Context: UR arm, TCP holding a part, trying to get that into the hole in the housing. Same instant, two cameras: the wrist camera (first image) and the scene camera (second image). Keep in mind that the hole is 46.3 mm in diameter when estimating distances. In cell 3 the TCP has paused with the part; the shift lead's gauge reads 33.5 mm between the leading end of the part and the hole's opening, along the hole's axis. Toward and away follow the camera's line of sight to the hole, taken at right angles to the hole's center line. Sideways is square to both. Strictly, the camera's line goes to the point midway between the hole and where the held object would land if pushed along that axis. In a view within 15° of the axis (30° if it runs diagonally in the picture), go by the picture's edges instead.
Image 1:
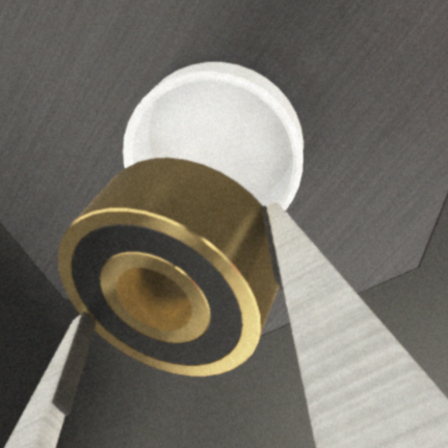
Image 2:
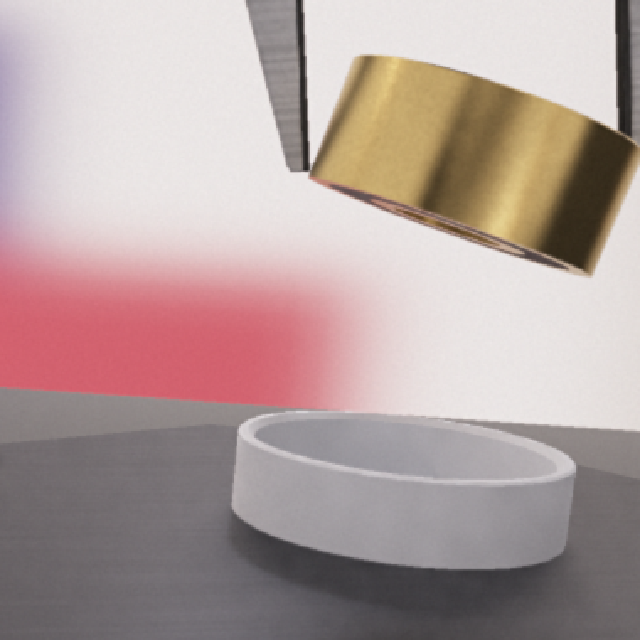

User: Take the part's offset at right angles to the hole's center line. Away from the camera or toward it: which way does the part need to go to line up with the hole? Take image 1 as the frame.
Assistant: toward
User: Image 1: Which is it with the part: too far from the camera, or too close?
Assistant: Too far from the camera, 6.5 mm.
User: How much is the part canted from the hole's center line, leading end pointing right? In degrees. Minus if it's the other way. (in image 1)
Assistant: 7
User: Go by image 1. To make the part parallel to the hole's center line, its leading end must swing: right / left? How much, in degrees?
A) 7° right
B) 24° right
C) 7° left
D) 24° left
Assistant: C
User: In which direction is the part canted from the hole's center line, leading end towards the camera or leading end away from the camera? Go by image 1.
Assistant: towards
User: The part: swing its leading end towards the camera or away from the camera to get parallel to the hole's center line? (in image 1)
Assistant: away
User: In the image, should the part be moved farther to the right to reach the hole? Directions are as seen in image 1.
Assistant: No
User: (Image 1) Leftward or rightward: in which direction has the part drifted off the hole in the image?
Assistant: Rightward
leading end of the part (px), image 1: (189, 242)
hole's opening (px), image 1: (210, 161)
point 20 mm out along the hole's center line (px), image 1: (197, 190)
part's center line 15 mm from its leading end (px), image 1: (162, 285)
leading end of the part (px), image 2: (446, 226)
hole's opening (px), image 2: (403, 442)
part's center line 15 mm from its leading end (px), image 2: (483, 134)
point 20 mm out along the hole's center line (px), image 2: (417, 314)
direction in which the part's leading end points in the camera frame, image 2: [-0.34, 0.93, 0.16]
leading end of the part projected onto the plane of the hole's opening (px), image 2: (422, 436)
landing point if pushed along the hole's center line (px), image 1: (211, 184)
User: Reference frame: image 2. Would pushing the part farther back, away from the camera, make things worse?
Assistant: Yes
